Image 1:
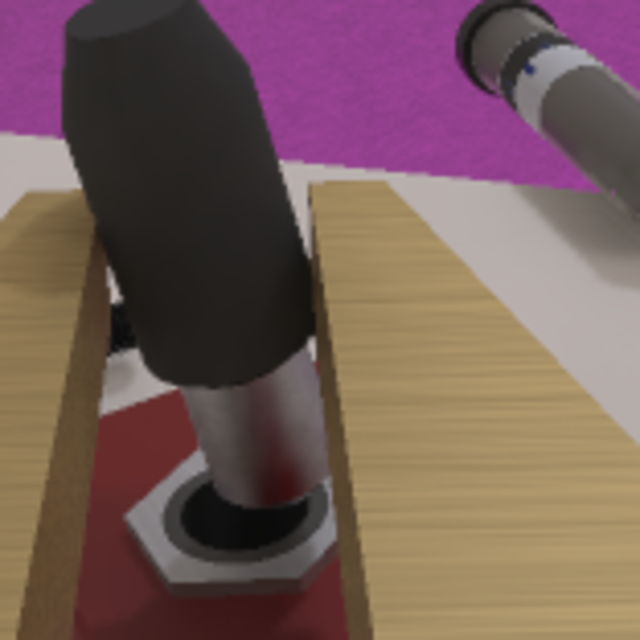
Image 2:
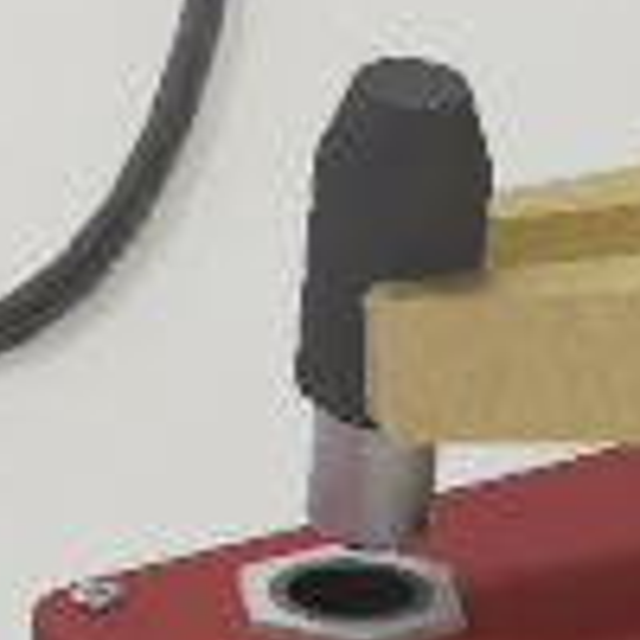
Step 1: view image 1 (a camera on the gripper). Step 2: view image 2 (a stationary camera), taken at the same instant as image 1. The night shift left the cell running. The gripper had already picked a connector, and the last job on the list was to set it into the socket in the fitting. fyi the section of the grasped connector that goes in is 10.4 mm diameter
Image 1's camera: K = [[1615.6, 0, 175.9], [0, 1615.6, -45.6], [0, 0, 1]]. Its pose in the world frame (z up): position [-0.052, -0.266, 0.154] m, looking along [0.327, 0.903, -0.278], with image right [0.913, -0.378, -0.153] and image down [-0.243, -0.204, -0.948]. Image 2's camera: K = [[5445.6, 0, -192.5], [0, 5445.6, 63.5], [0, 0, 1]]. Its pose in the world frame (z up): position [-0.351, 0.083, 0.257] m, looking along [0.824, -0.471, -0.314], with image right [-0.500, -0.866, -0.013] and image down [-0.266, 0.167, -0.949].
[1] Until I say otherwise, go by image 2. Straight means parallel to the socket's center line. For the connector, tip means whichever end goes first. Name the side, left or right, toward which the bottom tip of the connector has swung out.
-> left
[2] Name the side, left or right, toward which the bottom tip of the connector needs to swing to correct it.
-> right
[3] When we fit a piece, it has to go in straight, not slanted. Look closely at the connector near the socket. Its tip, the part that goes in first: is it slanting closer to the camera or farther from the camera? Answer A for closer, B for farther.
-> B
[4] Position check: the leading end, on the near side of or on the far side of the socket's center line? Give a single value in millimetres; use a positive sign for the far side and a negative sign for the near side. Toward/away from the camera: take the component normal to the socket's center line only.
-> 4
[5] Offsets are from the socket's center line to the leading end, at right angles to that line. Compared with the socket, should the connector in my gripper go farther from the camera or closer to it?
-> It should go closer to the camera.
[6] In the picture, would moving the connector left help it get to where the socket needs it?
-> Yes
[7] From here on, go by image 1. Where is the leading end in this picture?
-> (280,477)
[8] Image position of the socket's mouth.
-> (245,509)
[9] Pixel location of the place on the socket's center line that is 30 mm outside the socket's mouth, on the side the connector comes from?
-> (189,171)
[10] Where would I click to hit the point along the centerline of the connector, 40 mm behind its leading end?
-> (131,24)
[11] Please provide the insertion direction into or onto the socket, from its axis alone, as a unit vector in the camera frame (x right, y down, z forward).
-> [0.15, 0.95, 0.28]
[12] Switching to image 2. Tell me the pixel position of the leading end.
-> (366,531)
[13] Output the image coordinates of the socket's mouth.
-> (350,591)
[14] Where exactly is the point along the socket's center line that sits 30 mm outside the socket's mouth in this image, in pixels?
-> (357,249)
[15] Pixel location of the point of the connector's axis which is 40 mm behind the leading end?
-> (410,96)
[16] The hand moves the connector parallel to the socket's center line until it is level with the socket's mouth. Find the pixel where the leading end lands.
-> (365,573)
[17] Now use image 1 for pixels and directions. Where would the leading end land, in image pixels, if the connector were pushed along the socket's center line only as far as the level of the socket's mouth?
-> (287,519)
